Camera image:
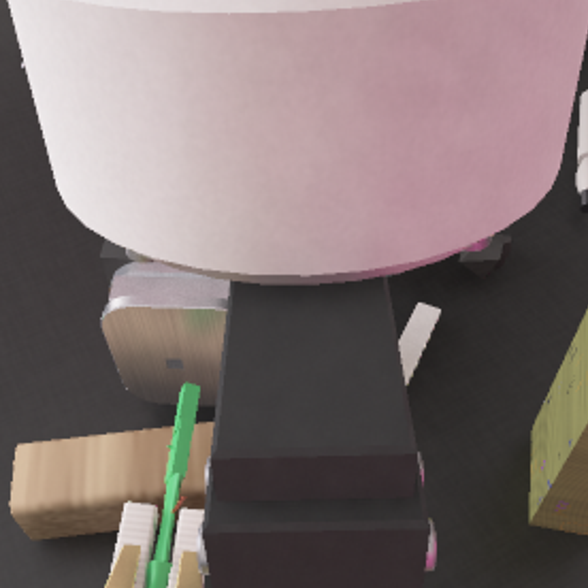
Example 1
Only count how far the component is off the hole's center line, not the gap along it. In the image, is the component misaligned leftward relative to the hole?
No

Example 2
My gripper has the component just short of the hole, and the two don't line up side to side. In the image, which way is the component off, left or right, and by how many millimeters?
Right, 6 mm

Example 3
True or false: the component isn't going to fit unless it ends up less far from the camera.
False

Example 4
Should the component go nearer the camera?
No
